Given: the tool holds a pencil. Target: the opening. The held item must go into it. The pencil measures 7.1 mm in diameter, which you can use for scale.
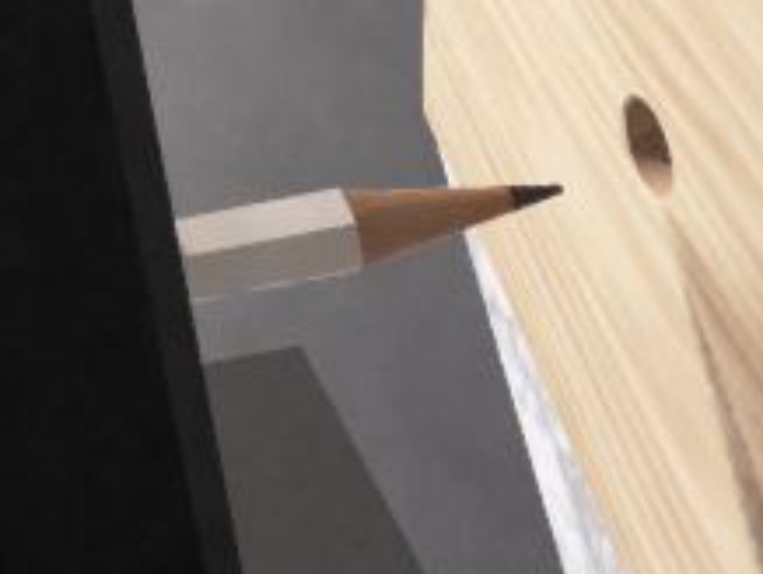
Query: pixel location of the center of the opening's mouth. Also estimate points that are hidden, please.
(645, 148)

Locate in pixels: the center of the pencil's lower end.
(561, 188)

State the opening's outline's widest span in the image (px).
105

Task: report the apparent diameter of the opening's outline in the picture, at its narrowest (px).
40

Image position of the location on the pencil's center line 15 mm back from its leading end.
(366, 226)

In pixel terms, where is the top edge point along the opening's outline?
(631, 98)

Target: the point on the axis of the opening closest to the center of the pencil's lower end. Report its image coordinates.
(554, 161)

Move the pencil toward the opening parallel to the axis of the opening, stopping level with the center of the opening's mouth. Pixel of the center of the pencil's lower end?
(652, 175)

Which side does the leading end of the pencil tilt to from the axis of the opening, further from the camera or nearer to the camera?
Further

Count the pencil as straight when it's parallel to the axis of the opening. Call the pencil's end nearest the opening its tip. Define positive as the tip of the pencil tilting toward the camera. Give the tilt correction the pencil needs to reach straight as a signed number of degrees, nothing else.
5

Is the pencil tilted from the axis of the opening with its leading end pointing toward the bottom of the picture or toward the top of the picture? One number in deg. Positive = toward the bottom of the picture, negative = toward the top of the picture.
-3

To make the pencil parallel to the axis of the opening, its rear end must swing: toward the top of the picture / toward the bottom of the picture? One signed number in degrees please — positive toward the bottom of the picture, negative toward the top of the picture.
-3

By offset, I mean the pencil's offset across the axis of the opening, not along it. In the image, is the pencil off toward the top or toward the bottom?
Bottom
